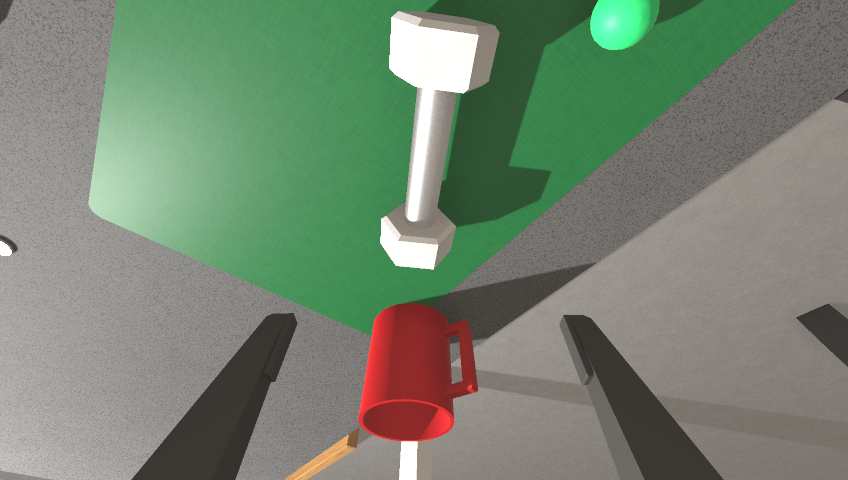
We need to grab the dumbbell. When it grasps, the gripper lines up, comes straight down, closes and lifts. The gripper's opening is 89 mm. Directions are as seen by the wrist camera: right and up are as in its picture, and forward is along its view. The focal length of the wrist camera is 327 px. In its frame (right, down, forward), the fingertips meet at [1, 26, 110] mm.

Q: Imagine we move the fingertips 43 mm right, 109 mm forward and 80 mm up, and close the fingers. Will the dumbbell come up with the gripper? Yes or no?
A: No

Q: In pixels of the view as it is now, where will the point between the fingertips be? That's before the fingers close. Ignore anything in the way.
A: [489, 159]
